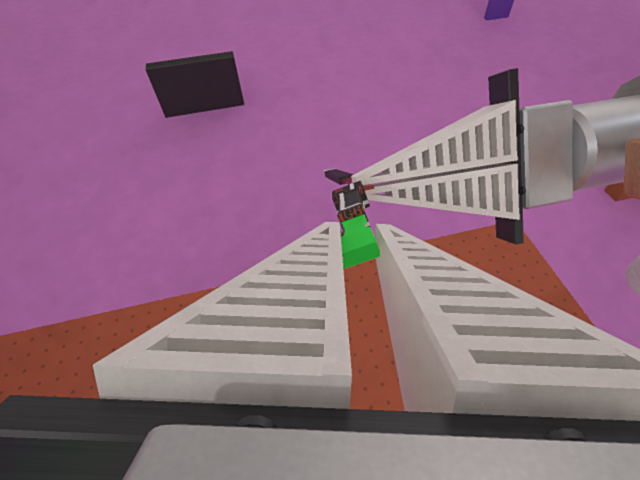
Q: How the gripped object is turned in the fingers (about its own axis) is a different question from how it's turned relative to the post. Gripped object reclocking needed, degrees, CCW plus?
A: -23°
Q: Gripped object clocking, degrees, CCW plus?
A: +23°
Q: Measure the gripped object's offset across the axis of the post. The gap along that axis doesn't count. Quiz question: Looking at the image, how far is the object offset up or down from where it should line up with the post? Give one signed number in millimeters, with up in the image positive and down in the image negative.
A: -3 mm
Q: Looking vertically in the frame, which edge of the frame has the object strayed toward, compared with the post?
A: The bottom edge
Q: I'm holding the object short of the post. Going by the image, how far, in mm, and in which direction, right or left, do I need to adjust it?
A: 10 mm, right
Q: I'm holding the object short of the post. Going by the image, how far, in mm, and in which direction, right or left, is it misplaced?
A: 10 mm, left
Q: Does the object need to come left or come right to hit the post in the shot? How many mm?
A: Right, 10 mm
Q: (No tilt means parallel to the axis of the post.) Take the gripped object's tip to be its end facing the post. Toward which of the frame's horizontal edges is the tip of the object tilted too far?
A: Toward the top edge
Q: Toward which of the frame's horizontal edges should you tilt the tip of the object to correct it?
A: Toward the bottom edge
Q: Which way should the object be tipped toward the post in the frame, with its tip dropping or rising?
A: dropping
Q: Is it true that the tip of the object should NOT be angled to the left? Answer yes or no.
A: no
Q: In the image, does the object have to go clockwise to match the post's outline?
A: Yes.
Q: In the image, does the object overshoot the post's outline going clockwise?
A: No.
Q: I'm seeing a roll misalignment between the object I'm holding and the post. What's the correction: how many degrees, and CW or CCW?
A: 12° CW
